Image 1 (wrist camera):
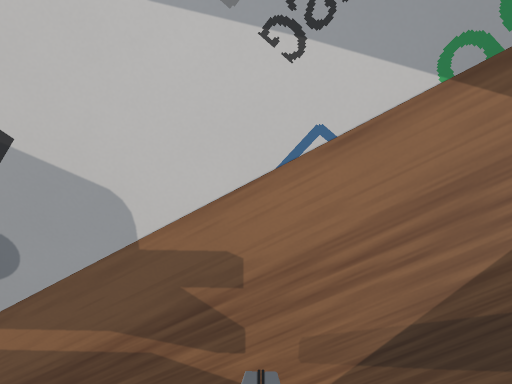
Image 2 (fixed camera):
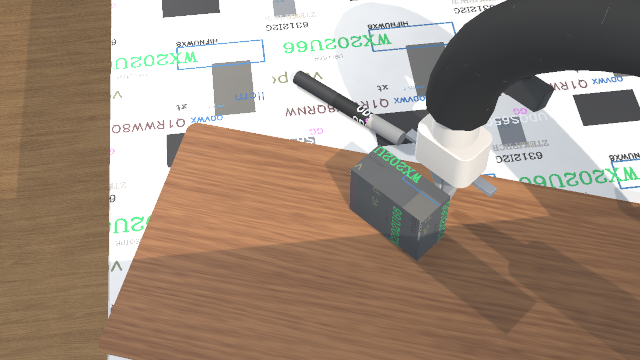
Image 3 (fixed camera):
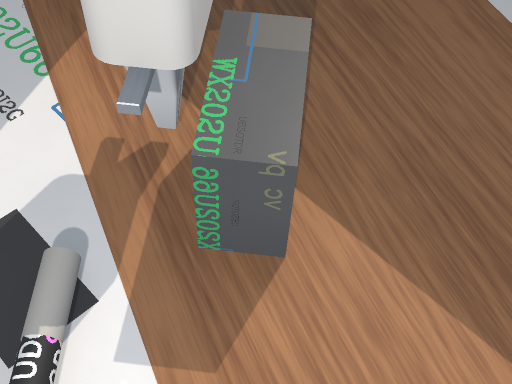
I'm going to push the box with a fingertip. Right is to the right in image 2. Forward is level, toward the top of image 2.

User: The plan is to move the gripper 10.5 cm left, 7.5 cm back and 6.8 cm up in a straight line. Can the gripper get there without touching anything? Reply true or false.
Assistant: false
